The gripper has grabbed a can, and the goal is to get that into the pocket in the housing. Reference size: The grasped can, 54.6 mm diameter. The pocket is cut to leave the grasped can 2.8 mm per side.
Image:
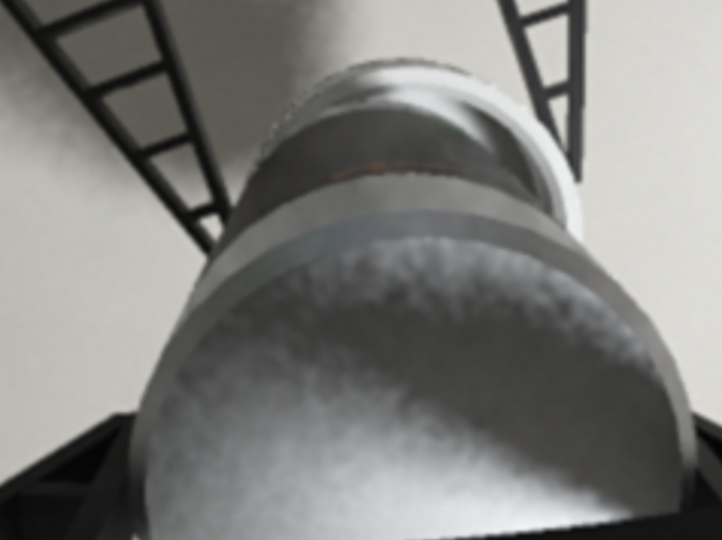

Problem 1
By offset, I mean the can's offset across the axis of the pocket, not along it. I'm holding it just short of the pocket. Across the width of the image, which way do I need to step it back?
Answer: To the right.

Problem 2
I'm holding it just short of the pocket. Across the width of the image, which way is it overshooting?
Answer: To the left.

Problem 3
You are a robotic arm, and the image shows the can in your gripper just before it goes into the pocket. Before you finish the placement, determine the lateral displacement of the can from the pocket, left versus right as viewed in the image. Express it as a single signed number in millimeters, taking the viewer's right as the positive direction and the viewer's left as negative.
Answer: -7.1 mm

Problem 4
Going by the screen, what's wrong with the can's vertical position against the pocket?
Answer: It's high

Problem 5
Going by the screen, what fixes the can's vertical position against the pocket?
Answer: Bring it lower
